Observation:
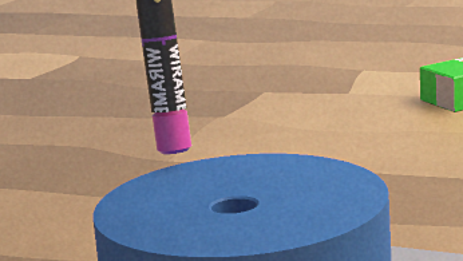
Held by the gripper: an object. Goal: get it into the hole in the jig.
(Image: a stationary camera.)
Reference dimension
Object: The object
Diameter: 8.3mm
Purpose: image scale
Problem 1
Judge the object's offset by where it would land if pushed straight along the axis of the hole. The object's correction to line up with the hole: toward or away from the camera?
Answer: Toward
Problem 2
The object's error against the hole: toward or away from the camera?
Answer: Away
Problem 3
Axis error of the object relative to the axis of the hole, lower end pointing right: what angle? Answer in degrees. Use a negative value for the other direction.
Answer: 3
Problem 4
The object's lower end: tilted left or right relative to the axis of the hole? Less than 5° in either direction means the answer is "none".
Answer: none
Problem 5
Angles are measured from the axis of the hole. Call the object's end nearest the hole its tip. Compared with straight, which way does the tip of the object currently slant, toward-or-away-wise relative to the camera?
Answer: Toward the camera
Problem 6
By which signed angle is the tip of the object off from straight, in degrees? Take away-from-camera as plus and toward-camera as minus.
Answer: -9°
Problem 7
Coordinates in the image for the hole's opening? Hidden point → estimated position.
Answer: (234, 204)
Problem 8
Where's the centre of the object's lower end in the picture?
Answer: (174, 151)
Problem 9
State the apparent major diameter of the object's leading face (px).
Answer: 27 px
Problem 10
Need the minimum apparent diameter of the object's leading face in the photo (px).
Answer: 4 px
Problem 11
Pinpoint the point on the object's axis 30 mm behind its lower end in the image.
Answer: (157, 28)
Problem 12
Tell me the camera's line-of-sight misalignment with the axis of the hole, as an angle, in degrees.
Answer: 70°
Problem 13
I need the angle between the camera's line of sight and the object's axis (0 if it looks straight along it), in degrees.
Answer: 81°
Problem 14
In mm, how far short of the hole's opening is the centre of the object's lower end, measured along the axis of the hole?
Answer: 3 mm
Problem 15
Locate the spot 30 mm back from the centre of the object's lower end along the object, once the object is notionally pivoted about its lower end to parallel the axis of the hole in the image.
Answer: (163, 30)
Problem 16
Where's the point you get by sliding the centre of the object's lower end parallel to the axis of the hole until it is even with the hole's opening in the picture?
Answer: (176, 164)
